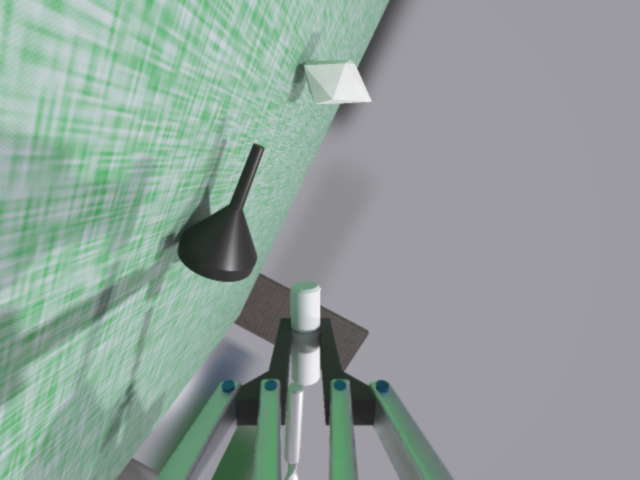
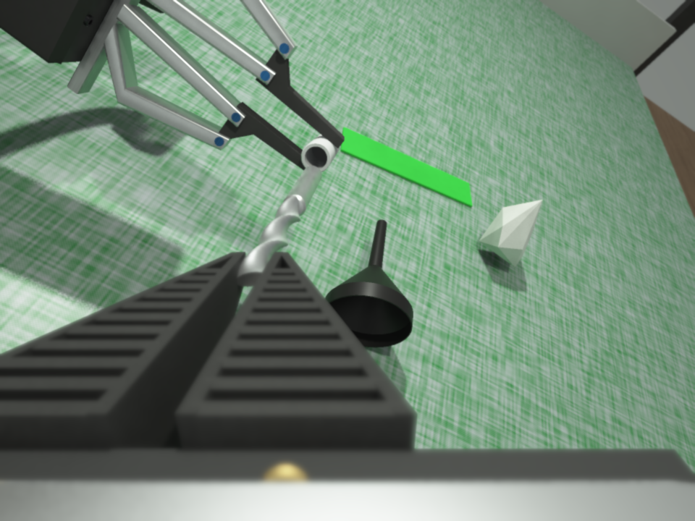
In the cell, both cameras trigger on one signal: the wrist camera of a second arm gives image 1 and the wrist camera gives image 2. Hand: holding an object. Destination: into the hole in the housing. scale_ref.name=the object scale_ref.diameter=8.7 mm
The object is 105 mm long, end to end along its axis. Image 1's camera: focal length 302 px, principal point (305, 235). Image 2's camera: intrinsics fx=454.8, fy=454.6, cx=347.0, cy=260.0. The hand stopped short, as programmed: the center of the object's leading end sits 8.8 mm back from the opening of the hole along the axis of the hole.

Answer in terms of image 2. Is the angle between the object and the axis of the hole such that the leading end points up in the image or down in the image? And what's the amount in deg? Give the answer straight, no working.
up, 4 degrees
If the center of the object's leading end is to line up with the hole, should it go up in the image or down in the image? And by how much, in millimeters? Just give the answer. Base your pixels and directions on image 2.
up, 6.2 mm
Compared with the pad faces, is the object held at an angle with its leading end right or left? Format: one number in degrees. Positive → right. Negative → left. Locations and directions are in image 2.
4
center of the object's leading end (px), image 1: (295, 386)
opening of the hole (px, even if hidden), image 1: (305, 376)
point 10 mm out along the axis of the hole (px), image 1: (305, 393)
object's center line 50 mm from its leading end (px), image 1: (291, 461)
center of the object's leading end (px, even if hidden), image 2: (312, 174)
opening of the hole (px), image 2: (315, 158)
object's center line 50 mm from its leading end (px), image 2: (292, 209)
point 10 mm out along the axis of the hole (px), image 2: (312, 161)
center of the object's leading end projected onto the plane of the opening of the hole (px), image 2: (315, 171)
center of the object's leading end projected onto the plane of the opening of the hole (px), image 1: (295, 371)
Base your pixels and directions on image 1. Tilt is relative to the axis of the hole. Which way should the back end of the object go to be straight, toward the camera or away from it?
Toward the camera, by 2°.
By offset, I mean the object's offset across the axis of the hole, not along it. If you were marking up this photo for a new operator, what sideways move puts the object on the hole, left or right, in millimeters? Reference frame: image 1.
Right, 5.0 mm
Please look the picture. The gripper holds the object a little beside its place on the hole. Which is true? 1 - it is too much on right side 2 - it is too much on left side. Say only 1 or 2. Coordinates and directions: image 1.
2
